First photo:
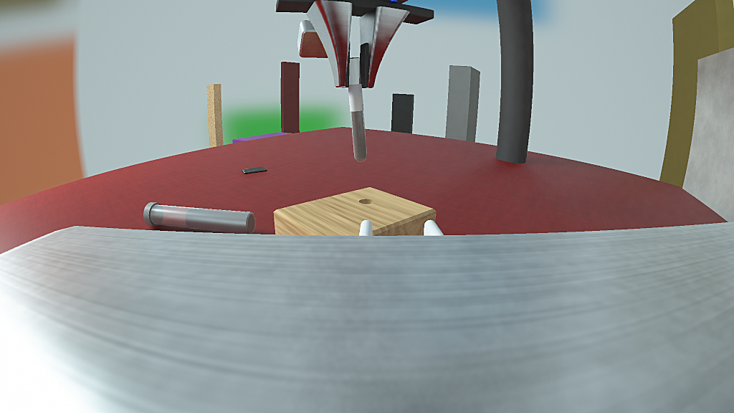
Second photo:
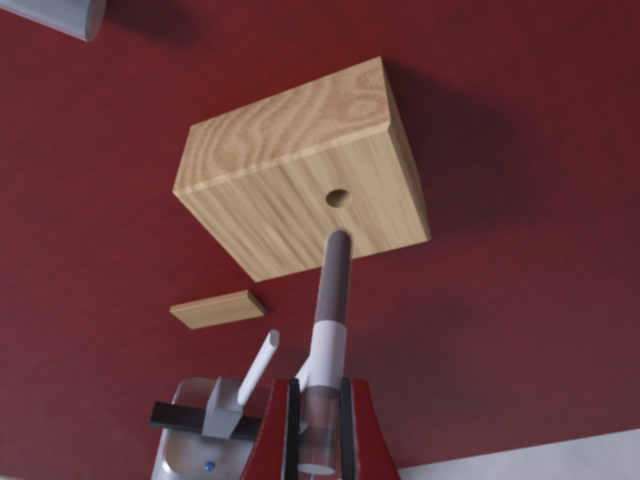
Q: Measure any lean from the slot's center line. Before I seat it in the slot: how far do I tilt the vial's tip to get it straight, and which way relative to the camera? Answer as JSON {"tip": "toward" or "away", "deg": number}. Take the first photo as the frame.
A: {"tip": "toward", "deg": 2}

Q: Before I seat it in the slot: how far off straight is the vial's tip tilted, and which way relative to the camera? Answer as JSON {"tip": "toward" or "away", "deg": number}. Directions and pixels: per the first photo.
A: {"tip": "away", "deg": 2}

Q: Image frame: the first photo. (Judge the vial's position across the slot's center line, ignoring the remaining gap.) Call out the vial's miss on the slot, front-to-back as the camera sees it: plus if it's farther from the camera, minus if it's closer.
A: +9 mm

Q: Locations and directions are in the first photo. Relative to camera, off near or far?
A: Far

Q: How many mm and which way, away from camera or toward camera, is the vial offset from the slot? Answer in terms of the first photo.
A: 9 mm away from the camera.

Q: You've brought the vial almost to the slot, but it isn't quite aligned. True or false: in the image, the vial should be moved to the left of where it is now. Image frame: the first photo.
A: False

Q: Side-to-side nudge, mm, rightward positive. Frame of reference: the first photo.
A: 4 mm

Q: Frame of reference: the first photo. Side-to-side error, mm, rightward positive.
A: -4 mm

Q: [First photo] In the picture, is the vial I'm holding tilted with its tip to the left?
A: No

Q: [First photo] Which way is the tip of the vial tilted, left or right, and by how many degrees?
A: Right, 6 degrees

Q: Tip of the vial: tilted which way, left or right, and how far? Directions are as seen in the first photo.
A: 6° to the right
